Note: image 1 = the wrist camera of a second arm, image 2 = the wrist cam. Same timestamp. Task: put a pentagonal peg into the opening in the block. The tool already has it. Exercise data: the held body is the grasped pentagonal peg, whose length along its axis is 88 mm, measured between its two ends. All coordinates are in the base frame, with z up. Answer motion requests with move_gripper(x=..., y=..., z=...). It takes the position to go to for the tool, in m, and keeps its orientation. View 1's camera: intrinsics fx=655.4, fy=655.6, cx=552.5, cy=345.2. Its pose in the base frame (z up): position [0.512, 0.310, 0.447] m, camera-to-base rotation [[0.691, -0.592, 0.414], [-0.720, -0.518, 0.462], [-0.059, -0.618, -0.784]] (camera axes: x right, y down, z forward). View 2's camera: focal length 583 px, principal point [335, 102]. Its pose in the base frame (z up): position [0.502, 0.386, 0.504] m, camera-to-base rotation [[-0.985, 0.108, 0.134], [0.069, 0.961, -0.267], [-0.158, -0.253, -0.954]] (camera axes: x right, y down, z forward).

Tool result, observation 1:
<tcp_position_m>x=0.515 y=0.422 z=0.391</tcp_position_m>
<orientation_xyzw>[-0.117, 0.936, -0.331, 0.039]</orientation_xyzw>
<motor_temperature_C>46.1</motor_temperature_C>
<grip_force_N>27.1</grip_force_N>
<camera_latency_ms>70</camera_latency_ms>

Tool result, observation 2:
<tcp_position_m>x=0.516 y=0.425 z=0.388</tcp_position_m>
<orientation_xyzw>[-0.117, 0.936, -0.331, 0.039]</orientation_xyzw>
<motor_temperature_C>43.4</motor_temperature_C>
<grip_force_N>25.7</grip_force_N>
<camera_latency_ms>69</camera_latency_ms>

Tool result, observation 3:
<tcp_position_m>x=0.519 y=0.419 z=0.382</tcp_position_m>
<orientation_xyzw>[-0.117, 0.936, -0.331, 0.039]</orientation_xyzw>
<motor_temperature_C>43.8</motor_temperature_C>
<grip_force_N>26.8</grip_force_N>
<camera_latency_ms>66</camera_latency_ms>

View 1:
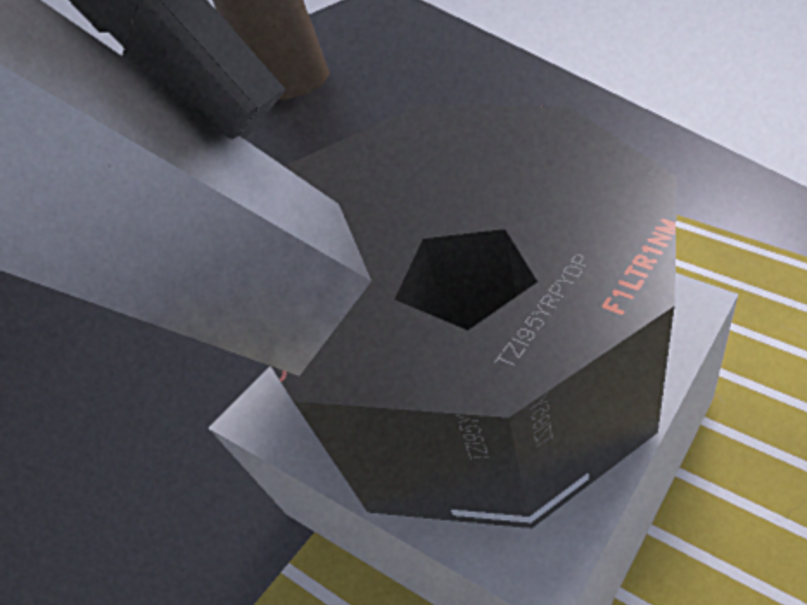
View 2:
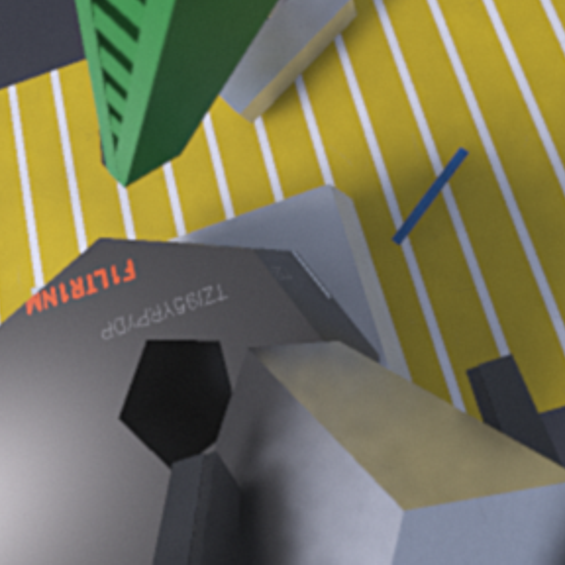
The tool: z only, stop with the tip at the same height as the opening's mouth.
move_gripper(x=0.519, y=0.419, z=0.353)

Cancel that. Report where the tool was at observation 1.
x=0.515 y=0.422 z=0.391
